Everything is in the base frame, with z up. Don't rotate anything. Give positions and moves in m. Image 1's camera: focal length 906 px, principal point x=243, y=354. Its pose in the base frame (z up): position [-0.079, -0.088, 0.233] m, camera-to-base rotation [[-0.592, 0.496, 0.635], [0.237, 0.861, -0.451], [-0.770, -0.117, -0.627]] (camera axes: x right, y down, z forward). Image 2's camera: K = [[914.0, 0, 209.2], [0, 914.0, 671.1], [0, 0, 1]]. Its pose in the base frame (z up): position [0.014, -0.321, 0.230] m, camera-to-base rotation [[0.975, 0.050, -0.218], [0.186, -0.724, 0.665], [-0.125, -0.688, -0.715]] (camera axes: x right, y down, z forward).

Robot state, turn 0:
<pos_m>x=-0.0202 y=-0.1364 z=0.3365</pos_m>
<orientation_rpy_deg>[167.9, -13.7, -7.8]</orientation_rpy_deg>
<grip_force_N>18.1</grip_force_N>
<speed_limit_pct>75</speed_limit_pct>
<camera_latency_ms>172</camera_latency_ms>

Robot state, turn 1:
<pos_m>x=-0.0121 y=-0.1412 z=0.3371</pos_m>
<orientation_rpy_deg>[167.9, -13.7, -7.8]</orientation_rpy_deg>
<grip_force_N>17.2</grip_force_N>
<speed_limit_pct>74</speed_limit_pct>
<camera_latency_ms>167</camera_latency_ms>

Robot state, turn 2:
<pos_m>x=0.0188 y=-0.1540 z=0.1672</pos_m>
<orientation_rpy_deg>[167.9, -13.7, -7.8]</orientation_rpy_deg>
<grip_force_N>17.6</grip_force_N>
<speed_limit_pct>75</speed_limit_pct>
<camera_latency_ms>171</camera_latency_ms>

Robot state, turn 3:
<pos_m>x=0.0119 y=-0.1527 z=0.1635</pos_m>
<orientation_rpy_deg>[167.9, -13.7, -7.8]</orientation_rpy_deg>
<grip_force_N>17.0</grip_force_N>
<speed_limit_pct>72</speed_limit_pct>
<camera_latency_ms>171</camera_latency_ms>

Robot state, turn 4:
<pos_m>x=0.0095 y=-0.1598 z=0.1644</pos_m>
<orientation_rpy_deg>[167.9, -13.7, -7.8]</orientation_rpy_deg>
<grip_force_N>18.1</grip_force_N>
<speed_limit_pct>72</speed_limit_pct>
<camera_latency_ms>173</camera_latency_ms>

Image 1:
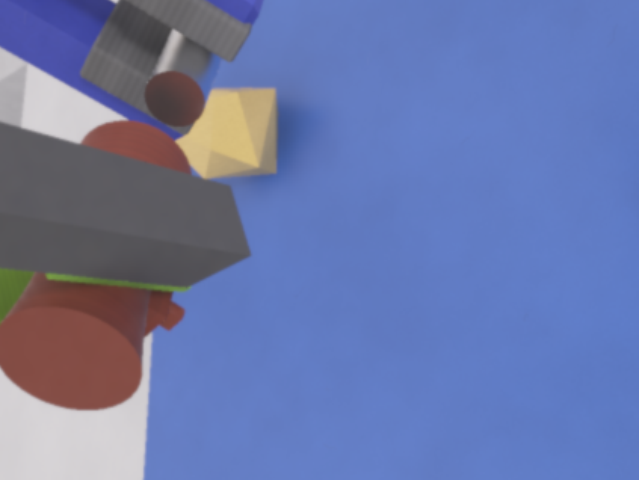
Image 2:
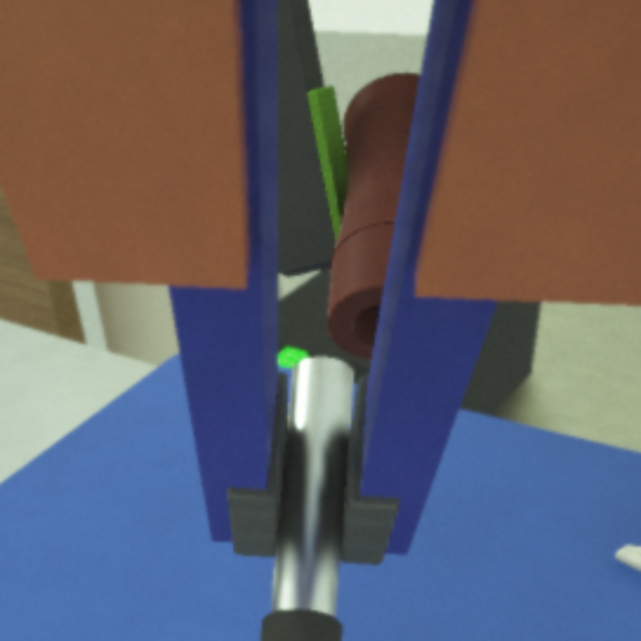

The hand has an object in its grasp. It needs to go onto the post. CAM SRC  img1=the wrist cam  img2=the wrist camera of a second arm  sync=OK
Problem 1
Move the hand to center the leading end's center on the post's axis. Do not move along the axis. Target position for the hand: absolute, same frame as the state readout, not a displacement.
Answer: x=0.0003 y=-0.1601 z=0.1650
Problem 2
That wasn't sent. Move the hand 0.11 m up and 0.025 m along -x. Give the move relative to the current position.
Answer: x=-0.0250 y=0.0000 z=0.1100
